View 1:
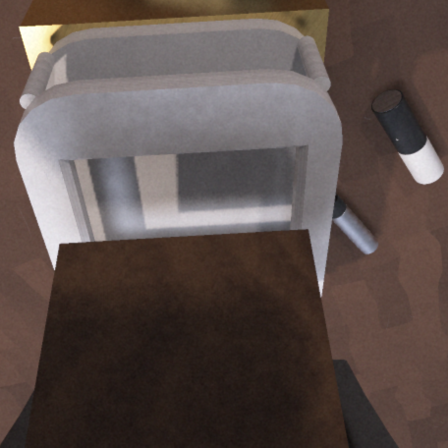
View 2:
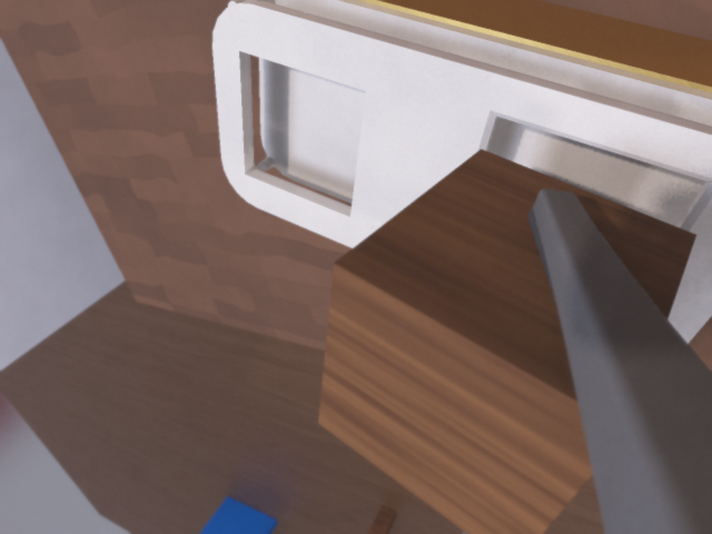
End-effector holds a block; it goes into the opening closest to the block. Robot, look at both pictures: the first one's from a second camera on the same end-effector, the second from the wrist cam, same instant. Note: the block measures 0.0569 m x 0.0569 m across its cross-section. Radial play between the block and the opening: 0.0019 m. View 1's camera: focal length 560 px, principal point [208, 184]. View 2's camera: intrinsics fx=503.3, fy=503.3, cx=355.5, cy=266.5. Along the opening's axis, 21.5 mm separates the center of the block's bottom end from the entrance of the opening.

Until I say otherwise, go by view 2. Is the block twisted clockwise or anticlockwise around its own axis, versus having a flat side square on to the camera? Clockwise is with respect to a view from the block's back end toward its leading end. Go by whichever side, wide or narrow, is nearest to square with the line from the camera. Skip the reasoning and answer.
anticlockwise
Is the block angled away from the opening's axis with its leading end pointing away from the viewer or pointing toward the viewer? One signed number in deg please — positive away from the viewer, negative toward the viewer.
1.0
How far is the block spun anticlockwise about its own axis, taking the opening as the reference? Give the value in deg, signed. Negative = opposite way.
0.6
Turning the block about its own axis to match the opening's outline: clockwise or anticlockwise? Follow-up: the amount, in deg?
clockwise, 0.6°
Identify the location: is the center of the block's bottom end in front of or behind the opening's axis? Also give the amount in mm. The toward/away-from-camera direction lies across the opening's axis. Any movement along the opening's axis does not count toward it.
0.0 mm
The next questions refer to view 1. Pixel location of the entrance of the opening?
[191, 238]
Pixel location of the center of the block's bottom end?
[192, 297]
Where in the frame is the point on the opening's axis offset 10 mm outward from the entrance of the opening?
[192, 264]
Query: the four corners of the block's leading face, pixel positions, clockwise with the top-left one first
[59, 242], [308, 228], [293, 339], [106, 349]
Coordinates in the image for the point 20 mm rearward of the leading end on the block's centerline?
[193, 370]
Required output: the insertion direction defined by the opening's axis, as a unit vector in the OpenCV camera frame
[-0.03, -0.65, 0.76]
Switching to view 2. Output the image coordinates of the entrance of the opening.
[556, 233]
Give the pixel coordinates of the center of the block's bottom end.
[542, 269]
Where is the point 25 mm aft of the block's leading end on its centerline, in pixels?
[509, 315]
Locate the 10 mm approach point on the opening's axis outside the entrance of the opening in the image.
[550, 249]
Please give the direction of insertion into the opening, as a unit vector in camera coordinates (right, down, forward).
[0.47, -0.55, 0.69]
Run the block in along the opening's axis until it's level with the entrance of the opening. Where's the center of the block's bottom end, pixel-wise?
[556, 233]
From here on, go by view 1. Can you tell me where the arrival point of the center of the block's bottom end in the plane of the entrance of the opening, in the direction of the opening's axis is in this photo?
[191, 239]
